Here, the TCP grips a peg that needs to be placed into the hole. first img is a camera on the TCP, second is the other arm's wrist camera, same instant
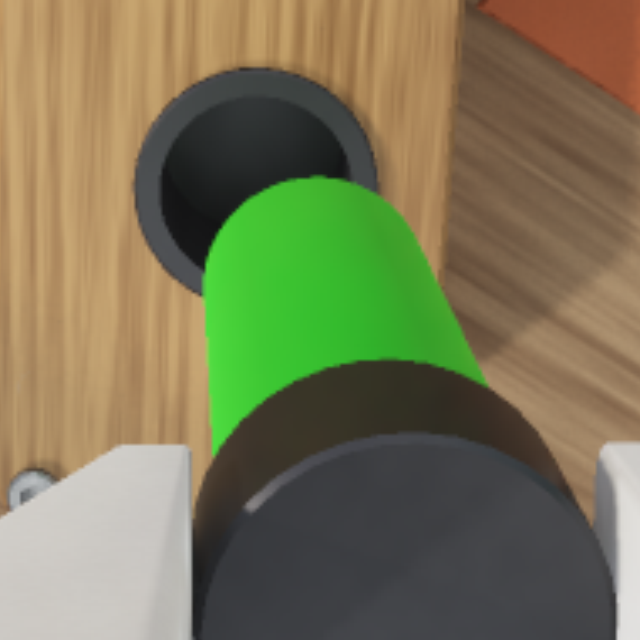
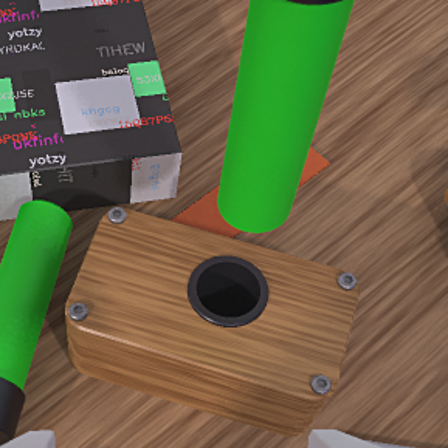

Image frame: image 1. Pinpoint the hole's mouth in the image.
(256, 192)

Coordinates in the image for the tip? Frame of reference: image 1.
(314, 283)

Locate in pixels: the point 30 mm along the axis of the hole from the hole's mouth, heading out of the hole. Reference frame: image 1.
(261, 257)

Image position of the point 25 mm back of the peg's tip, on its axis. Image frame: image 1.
(330, 346)

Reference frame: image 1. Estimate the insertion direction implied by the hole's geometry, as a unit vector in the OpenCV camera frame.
[0.00, -0.31, 0.95]

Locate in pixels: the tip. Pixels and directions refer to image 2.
(253, 207)

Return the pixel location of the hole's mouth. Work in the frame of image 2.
(228, 289)

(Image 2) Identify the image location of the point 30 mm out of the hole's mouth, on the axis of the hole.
(243, 238)

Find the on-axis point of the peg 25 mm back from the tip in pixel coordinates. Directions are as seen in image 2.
(267, 147)

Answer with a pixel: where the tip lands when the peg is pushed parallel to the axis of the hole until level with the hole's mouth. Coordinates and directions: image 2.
(232, 277)

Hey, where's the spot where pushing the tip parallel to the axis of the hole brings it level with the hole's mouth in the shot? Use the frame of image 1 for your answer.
(300, 194)

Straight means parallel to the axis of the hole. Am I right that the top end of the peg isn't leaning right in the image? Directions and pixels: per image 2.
Yes

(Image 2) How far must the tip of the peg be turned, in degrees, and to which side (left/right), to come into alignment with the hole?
2 degrees, left

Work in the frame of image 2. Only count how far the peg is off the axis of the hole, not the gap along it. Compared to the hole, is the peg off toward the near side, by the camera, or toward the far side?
Toward the far side, 5 mm.

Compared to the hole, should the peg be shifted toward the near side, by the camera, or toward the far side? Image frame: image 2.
Toward the near side, 5 mm.

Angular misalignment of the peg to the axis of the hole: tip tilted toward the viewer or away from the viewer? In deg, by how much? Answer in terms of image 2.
1° toward
